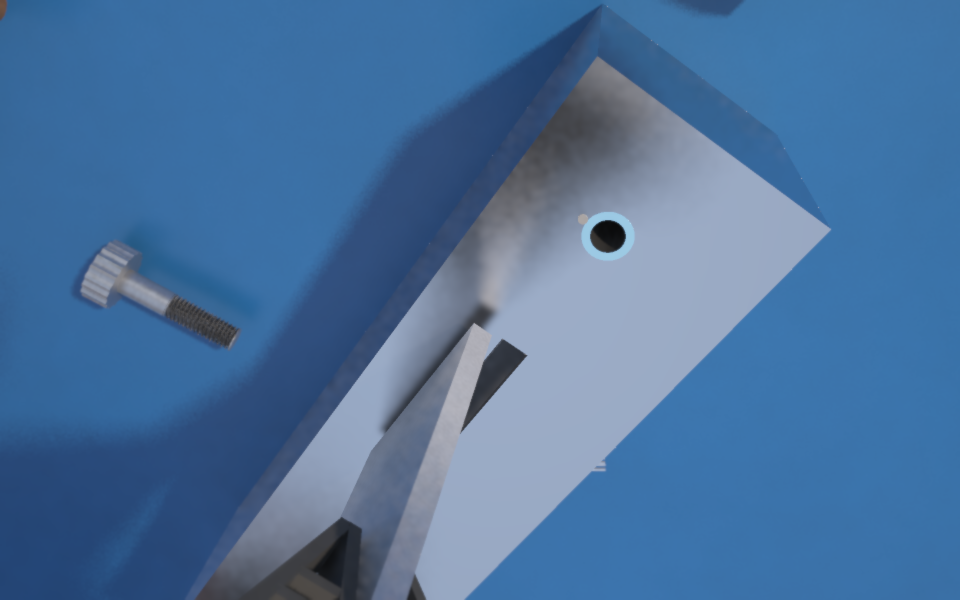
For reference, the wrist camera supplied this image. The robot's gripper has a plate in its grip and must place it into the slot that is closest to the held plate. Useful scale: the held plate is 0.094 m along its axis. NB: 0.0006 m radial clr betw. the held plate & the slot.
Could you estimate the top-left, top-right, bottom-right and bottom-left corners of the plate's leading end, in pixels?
[474, 322], [492, 334], [387, 461], [371, 450]
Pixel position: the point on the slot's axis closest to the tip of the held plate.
[454, 426]
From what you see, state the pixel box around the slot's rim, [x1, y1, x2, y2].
[396, 340, 524, 481]
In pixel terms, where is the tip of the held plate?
[428, 395]
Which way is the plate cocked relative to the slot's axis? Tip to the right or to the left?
right
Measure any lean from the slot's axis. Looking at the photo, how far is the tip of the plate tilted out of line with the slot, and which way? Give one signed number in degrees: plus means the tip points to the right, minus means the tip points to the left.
2°
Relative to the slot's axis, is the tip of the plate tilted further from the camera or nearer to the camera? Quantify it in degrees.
nearer, 1°
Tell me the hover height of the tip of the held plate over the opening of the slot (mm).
4.4 mm
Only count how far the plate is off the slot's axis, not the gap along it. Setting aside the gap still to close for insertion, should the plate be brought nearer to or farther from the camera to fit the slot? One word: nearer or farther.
farther
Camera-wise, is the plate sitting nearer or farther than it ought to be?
nearer
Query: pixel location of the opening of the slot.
[457, 415]
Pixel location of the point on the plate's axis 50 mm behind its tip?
[362, 559]
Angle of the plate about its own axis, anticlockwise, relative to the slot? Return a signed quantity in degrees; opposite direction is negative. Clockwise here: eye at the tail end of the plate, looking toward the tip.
0
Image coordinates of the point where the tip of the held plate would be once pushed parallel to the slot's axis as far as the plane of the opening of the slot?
[432, 384]
